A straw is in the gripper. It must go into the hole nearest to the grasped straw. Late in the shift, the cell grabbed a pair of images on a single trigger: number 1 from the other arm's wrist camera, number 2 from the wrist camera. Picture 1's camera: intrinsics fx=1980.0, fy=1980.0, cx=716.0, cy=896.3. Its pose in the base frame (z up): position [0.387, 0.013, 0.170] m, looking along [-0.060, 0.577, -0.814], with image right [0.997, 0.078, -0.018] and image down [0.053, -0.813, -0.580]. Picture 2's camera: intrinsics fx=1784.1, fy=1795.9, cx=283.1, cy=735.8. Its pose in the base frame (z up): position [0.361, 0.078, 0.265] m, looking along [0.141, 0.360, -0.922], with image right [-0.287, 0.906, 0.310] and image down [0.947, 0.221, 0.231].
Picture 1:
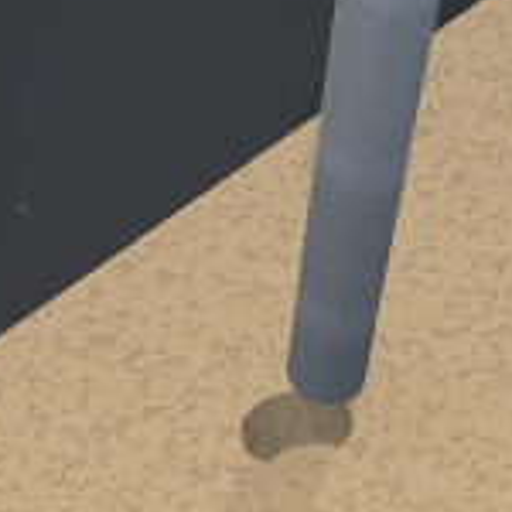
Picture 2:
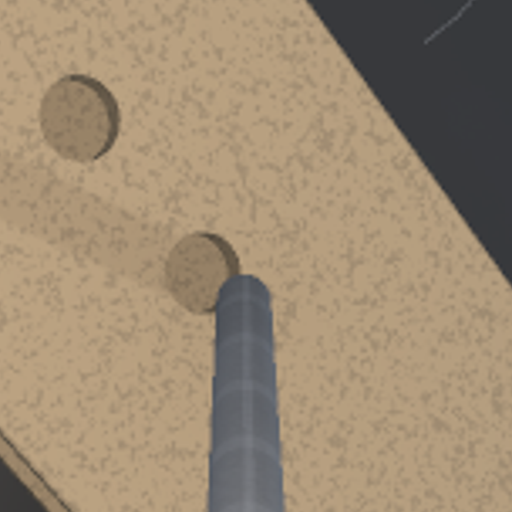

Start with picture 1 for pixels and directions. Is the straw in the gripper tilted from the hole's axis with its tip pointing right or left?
left
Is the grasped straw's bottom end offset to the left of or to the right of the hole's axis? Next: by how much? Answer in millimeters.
right, 3.3 mm
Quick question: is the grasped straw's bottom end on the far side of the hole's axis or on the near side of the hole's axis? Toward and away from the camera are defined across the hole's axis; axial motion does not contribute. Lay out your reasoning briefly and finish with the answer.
Picture 1: tip at (326, 372), hole at (296, 427)
Picture 2: tip at (243, 301), hole at (203, 273)
Let g be the gap along the axis, d the offset away from picture 1's camera, and s the offset to the right in picture 1
s ≈ 3.3 mm
In picture 1 it looks 3.7 mm out along the axis: 0.77 g + 0.64 d - 0.01 s = 3.7
In picture 2 it looks 4.5 mm out along the axis: 0.27 g + 0.96 d + 0.01 s = 4.5
Solving: g = 1.3 mm, d = 4.3 mm
=> far side
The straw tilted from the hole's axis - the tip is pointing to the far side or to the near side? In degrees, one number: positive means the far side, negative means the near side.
17
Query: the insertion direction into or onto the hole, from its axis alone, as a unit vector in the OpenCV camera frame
[0.02, 0.58, 0.81]
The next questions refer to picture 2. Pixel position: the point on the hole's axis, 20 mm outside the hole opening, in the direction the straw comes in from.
(255, 272)
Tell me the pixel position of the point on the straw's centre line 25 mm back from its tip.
(244, 363)
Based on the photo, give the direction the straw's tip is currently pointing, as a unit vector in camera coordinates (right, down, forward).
[-0.02, -0.46, 0.89]
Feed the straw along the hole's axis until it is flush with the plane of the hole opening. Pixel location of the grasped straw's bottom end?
(240, 301)
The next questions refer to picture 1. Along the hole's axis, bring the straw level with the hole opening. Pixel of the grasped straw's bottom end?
(328, 385)
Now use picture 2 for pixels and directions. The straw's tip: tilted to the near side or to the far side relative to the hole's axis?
far side
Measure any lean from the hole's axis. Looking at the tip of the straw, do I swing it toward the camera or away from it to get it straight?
Toward
